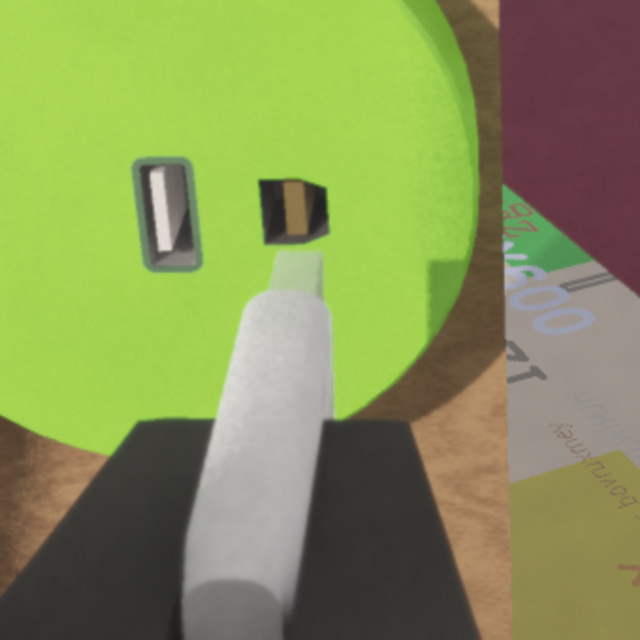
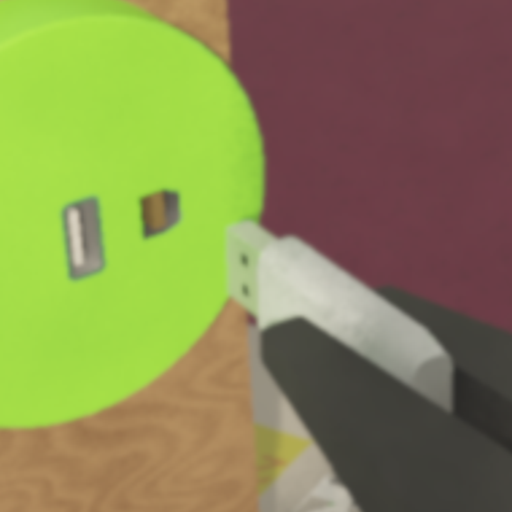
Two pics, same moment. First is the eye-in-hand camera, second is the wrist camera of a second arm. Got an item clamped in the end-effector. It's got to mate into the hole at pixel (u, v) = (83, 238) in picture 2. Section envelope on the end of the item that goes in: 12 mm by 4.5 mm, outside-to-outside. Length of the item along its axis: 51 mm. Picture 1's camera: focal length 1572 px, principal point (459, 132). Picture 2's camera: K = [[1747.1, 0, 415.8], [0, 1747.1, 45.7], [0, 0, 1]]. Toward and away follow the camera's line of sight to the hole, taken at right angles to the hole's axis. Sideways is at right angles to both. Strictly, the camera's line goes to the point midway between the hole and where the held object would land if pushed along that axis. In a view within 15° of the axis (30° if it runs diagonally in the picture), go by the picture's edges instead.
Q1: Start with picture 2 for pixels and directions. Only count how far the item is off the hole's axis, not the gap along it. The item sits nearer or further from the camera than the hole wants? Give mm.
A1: Further, 10.8 mm.
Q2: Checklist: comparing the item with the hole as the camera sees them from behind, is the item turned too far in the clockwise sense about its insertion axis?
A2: Yes
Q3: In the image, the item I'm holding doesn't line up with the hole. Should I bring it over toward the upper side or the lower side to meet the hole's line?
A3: lower
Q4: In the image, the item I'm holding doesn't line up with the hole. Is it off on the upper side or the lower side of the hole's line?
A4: upper
